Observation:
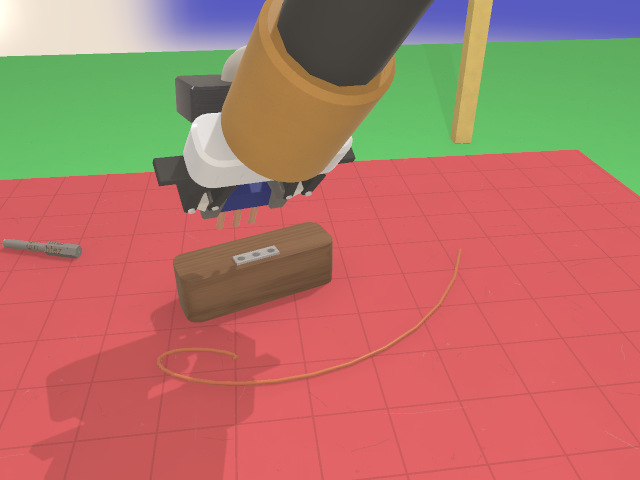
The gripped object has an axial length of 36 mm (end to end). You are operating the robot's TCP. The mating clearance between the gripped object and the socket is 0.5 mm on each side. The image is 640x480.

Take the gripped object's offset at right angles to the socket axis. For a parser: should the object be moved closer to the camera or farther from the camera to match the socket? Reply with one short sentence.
It should be moved farther from the camera.

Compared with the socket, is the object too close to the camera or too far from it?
Too close

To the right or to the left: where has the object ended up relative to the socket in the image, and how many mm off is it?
To the left, 13 mm

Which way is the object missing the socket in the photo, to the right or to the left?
It's missing it to the left.

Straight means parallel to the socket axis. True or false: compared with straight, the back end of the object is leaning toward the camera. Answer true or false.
true

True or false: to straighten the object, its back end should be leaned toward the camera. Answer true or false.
false

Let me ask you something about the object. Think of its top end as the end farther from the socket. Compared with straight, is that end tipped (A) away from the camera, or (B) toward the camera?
B

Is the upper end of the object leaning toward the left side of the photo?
No
